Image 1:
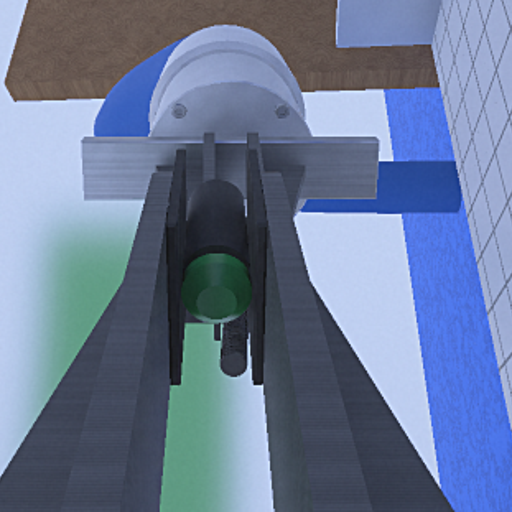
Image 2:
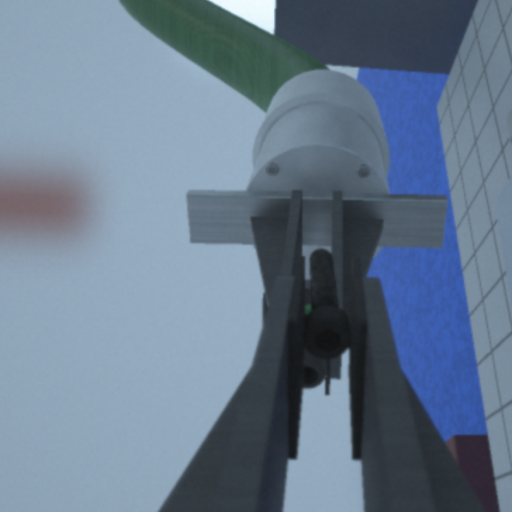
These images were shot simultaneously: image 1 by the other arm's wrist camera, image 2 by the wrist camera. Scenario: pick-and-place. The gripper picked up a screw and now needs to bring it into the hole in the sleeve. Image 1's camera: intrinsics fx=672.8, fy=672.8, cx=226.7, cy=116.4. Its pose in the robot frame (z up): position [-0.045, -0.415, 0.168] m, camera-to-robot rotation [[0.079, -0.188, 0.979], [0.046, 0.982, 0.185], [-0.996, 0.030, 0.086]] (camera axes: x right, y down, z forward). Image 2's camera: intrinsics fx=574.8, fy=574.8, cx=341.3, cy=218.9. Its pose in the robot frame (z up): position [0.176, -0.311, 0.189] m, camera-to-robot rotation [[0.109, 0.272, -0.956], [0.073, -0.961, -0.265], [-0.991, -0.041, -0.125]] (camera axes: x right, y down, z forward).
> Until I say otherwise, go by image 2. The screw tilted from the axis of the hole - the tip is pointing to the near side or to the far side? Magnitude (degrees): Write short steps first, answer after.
If it were straight, the screw would be seen about 28° from end-on
It's seen about 25° from end-on
Its back end leans 28 - 25 = 3° to the near side, so its tip points to the far side
=> far side, 3°
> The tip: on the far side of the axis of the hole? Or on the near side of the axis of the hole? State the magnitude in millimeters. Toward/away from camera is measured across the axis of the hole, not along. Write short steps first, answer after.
Tip at [320, 258], hole at [306, 375]
Gap along the axis ≈ 2.3 mm
Pushed straight in, it lands at [321, 253]
Its miss has a component of 122.6 px to the near side
Scale that way ≈ 3.72 px/mm
Offset = 122.6 / 3.72 = 33.0 mm
=> near side, 33.0 mm
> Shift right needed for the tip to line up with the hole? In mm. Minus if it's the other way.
-1.6
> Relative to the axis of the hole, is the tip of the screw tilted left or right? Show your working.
Tip at [320, 258]
30 mm back along its center line: [327, 335]
If it were straight, that would be at [316, 346]
The difference has a component of 10.0 px right
At about 6.19 px/mm, that's 10.0 / 6.19 = 1.6 mm
Its back end leans asin(1.6 / 30) = 3° that way, so its tip points left
=> left
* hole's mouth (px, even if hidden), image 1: [216, 203]
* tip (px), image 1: [233, 365]
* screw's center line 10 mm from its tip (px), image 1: [235, 332]
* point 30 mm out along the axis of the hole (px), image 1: [216, 134]
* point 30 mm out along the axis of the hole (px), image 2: [299, 480]
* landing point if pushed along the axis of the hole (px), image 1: [233, 374]
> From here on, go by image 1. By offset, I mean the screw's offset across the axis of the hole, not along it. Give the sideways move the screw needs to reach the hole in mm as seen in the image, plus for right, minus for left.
-2.2 mm
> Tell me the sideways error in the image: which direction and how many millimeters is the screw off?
Right, 2.2 mm
